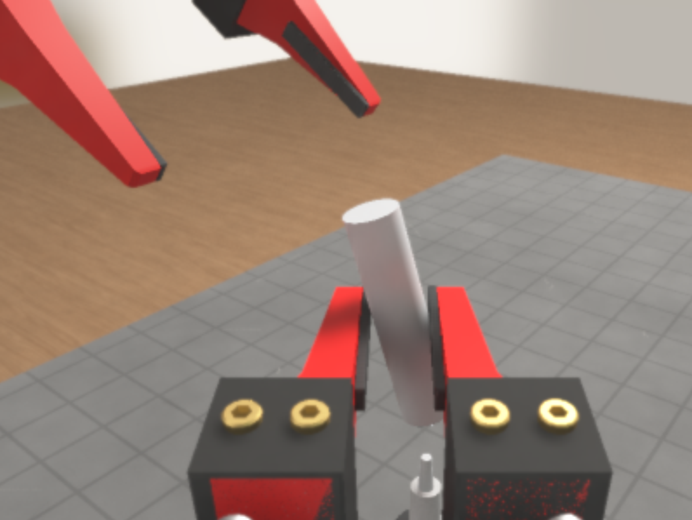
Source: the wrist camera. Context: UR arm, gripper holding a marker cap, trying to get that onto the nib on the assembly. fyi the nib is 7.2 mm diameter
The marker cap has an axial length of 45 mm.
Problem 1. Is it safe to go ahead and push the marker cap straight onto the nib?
Not yet. Swing the marker cap's back end 14 deg right, pivoting on its bottom. Then push it straight on.

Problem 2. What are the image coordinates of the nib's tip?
(426, 457)

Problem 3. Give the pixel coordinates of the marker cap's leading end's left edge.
(402, 415)

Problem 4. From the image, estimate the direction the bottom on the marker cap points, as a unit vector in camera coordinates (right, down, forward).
[0.24, 0.90, 0.37]

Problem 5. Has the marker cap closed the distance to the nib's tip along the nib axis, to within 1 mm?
No

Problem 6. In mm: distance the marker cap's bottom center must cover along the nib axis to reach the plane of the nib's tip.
11.8 mm

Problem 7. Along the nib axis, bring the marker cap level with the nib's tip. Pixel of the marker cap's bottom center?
(426, 456)
